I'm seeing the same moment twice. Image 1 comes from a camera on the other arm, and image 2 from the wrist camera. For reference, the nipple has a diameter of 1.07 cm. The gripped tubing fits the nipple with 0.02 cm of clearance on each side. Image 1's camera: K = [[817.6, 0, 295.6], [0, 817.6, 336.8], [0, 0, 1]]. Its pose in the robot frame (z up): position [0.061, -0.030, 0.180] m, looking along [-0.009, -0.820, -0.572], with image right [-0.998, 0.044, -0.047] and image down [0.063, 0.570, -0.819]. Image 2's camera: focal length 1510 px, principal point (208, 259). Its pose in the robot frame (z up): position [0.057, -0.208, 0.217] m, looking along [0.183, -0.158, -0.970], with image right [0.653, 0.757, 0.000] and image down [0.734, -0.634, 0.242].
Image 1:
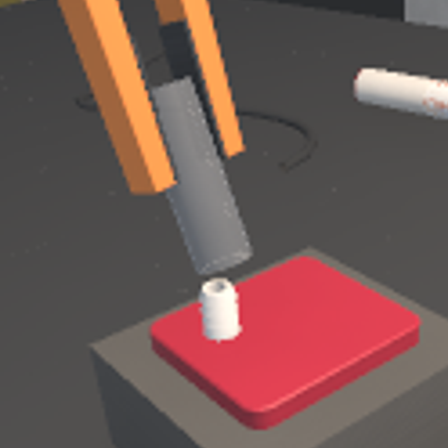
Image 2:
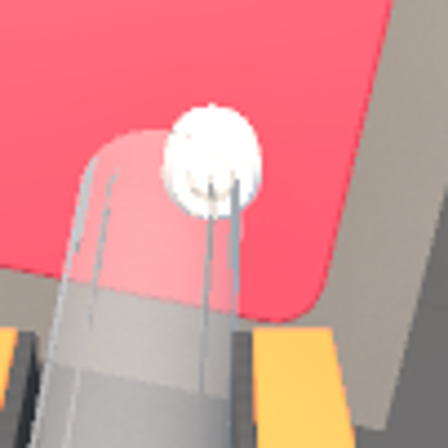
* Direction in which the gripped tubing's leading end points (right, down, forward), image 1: [0.31, 0.90, 0.31]
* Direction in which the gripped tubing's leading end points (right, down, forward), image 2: [0.04, -0.59, 0.81]
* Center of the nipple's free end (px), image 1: (216, 287)
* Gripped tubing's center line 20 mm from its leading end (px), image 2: (146, 321)
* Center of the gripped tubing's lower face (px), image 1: (224, 263)
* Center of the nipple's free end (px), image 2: (212, 177)
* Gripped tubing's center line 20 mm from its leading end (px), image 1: (200, 195)
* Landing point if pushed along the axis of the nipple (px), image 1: (226, 278)
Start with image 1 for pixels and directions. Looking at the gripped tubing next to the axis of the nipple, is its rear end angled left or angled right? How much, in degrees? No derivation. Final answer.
13.4 deg left
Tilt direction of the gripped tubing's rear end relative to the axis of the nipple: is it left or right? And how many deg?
13.4 deg left
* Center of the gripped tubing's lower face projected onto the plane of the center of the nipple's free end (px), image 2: (162, 188)
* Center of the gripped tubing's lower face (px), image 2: (161, 197)
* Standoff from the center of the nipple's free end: 4.9 mm
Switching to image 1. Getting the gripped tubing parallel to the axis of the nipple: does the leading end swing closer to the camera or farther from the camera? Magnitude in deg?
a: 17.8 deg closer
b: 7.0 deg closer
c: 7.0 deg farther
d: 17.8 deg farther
d
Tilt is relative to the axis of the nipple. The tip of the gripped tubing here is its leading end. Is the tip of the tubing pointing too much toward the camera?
Yes
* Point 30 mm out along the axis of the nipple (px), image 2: (213, 245)
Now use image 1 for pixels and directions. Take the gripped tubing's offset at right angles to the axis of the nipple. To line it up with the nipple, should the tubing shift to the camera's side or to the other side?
the camera's side
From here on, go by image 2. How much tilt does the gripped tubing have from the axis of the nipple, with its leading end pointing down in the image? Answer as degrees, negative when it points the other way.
-22.1
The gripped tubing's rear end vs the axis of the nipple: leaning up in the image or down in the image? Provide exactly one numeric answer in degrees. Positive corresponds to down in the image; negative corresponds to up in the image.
22.1
